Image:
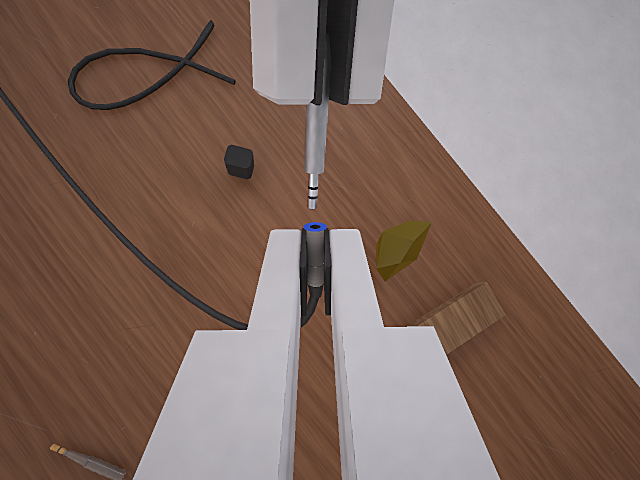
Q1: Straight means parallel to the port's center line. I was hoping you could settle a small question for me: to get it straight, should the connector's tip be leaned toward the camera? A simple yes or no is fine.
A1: Yes
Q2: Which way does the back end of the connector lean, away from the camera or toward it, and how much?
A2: Toward the camera, 5 degrees.
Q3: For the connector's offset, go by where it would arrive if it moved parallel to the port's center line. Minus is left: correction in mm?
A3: 1.1 mm
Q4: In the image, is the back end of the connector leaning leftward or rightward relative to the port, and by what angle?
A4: Rightward, 3°
